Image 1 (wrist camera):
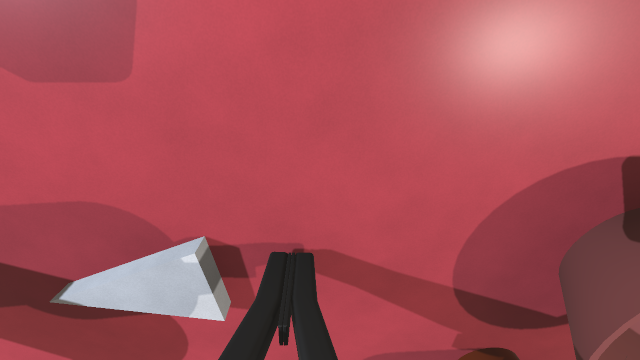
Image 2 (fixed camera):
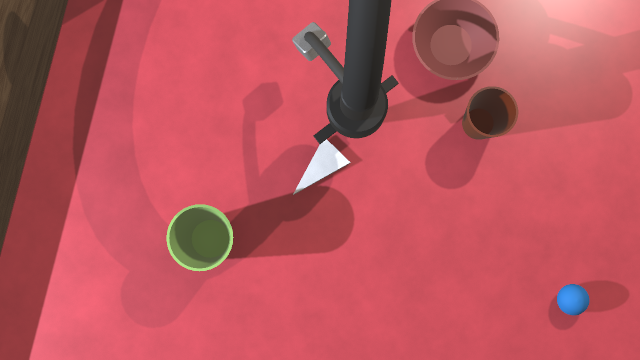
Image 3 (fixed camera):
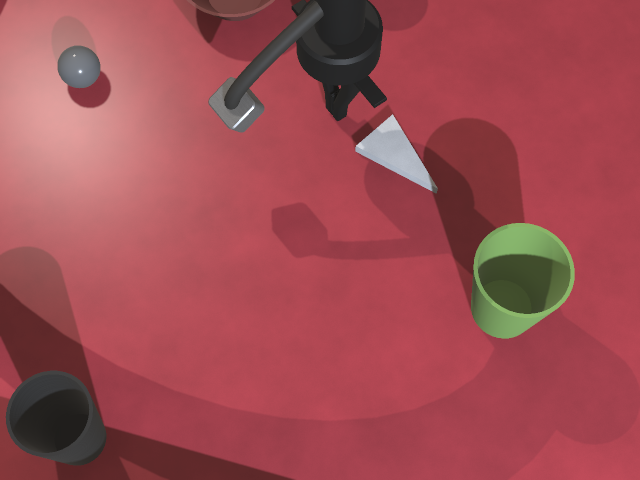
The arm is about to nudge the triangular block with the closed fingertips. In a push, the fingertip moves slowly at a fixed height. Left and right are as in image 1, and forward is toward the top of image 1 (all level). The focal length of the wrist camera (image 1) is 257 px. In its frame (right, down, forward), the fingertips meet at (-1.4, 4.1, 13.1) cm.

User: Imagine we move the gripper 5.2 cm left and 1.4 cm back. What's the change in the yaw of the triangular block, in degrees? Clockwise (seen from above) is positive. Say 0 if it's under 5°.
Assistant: 0
